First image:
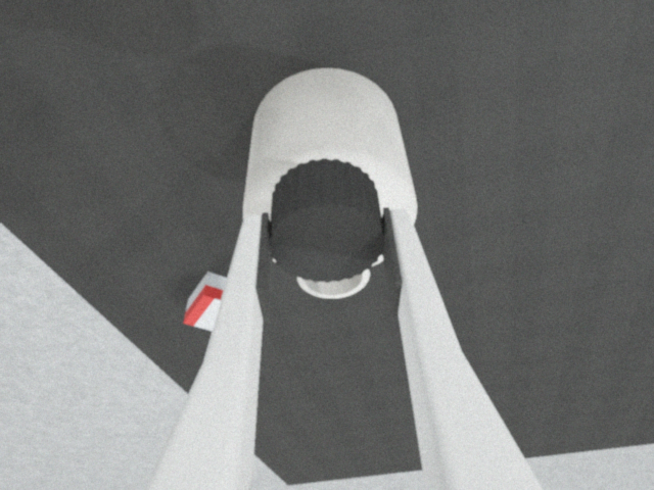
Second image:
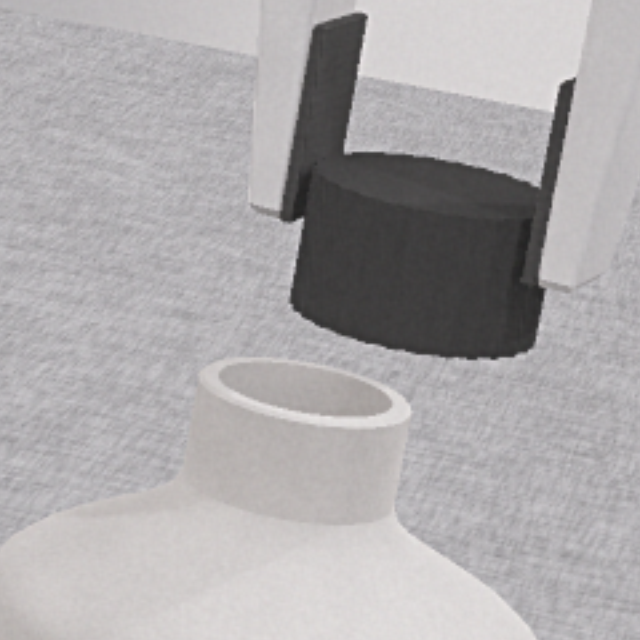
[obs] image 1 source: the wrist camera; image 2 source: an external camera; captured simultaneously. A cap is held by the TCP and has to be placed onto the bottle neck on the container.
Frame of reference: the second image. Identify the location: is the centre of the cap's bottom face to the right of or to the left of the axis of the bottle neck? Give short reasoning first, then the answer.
Leading end at (411, 321), bottle neck at (305, 389)
Gap along the axis ≈ 1.3 mm
Pushed straight on, it lands at (410, 330)
Its miss has a component of 92.1 px to the right
Scale that way ≈ 7.08 px/mm
Offset = 92.1 / 7.08 = 13.0 mm
=> right
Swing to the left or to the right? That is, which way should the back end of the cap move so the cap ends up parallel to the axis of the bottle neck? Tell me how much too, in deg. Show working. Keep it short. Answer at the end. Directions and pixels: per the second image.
Leading end at (411, 321)
20 mm back along its center line: (435, 192)
If it were straight, that would be at (435, 192)
The difference has a component of 0.0 px to the left
At about 6.95 px/mm, that's 0.0 / 6.95 = 0.0 mm
Its back end leans asin(0.0 / 20) = 0° that way
=> 0°
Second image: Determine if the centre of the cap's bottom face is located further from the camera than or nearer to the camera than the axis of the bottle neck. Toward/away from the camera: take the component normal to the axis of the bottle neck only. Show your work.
The second image: leading end at (411, 321), bottle neck at (305, 389)
The first image: leading end at (325, 200), bottle neck at (333, 277)
Let g be the gap along the axis, d the offset away from the second image's camera, and s the offset to the right in the second image
s ≈ 13.0 mm
In the second image it looks 12.7 mm out along the axis: 0.96 g + 0.27 d = 12.7
In the first image it looks -26.3 mm out along the axis: 0.79 g - 0.58 d - 0.2 s = -26.3
Solving: g = 1.3 mm, d = 42.6 mm
=> further
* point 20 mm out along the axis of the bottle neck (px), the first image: (335, 319)
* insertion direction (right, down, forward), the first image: [-0.03, -0.73, 0.68]
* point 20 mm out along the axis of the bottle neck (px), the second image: (330, 252)
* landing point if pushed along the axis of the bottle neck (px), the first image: (324, 198)
